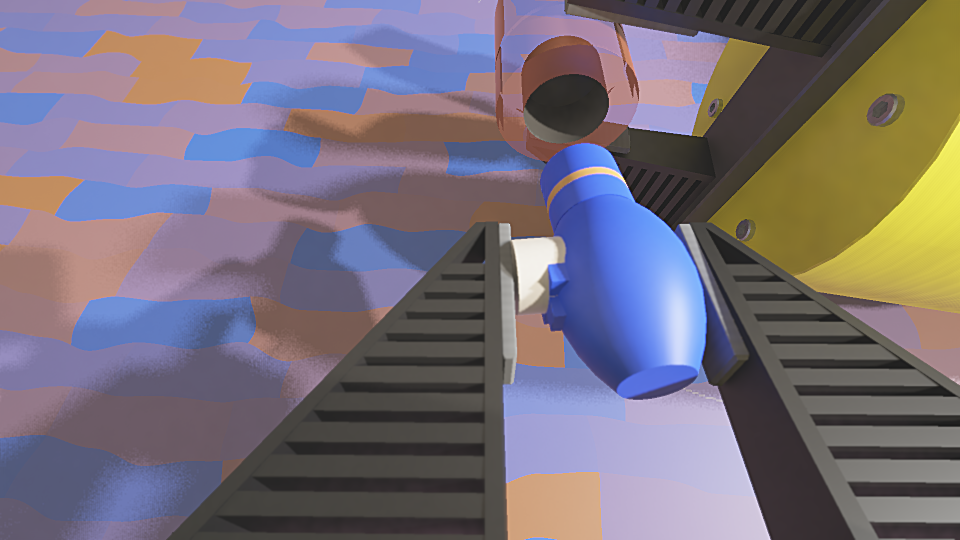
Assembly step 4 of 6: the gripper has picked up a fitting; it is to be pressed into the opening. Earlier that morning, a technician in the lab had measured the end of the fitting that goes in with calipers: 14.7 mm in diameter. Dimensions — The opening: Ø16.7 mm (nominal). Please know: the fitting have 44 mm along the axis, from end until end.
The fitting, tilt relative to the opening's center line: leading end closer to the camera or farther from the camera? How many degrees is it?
farther, 8°
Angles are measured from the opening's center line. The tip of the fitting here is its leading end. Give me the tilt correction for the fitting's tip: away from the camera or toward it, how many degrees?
Toward the camera, 8°
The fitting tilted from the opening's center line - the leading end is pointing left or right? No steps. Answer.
left
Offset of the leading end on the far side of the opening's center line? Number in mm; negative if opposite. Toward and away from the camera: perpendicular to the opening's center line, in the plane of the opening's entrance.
5.7
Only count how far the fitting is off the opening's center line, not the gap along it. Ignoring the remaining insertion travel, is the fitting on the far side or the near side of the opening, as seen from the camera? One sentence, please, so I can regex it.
It is on the far side.
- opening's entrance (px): [565, 111]
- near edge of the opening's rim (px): [560, 75]
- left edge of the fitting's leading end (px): [541, 184]
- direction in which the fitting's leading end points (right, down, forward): [-0.09, -0.76, 0.64]
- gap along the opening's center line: 11.6 mm
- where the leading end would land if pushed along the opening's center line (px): [570, 132]
